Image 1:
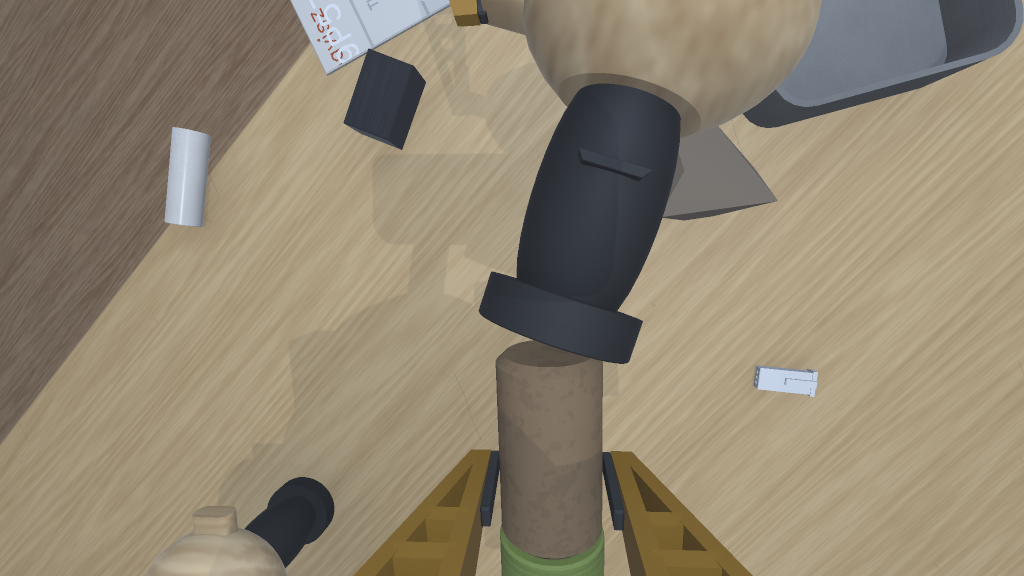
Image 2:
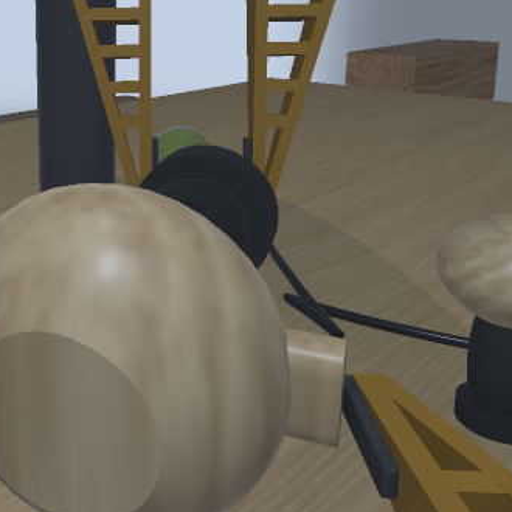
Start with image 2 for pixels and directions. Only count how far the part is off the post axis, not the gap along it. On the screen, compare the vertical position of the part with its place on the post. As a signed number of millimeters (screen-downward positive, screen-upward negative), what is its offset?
-6.9 mm

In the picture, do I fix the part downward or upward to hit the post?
Fix it downward in the picture.

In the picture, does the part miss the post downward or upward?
It misses upward in the picture.

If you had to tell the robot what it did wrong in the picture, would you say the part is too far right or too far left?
I'd say it's too far left.

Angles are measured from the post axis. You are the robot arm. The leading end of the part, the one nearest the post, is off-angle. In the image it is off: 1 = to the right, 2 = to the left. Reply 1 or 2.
1

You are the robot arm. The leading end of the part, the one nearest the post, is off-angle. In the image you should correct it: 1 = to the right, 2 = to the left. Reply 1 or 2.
2

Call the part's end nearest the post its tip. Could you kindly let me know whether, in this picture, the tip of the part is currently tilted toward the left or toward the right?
The tip is tilted toward the right.

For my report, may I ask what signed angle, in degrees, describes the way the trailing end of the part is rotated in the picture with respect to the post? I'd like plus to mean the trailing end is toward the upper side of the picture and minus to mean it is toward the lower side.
-8°

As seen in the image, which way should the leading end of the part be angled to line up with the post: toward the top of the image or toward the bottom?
bottom
